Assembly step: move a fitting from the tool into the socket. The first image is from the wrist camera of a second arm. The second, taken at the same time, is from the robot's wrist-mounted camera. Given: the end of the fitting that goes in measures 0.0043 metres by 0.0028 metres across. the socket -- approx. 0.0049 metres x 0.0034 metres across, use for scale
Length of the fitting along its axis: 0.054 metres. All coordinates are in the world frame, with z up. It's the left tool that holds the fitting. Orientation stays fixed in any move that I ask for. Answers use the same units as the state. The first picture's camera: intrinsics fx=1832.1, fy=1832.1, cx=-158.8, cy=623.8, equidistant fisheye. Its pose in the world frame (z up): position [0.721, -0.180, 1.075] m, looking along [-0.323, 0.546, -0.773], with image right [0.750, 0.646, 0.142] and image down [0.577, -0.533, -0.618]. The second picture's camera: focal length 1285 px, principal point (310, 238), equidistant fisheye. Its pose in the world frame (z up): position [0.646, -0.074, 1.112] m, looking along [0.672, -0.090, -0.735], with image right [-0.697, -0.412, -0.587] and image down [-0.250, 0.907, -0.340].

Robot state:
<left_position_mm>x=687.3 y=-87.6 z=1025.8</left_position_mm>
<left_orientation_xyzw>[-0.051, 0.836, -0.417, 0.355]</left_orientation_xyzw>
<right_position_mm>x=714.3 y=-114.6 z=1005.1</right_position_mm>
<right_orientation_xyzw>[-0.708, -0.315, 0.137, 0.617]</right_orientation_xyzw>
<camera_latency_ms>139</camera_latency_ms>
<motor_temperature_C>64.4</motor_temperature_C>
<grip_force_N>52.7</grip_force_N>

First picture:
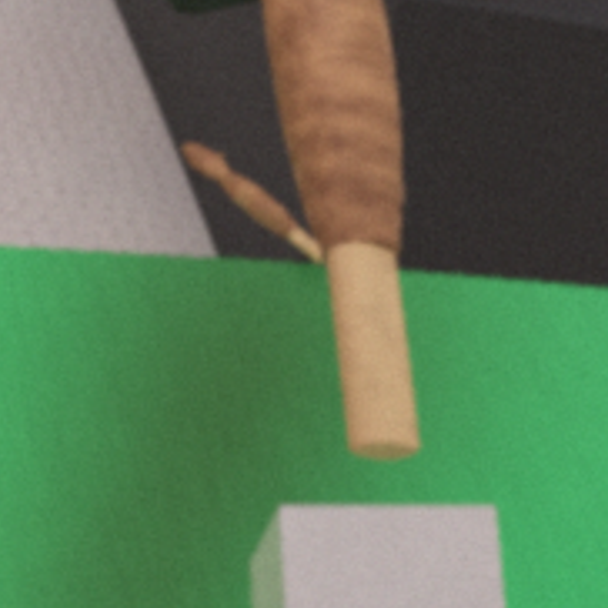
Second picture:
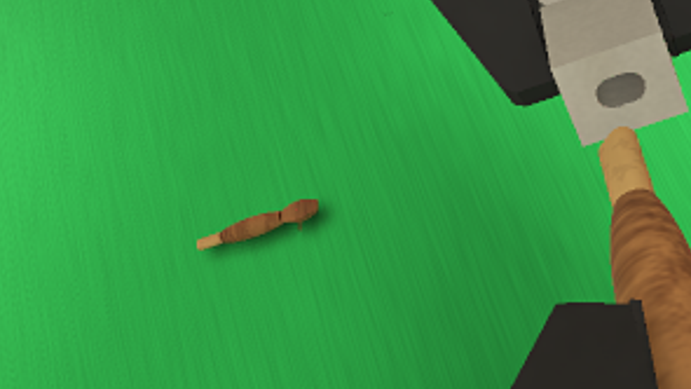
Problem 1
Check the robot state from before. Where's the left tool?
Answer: x=687.3 y=-87.6 z=1025.8
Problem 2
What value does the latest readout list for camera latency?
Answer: 139 ms
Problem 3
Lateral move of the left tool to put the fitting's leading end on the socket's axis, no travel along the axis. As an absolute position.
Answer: x=686.2 y=-89.6 z=1027.3
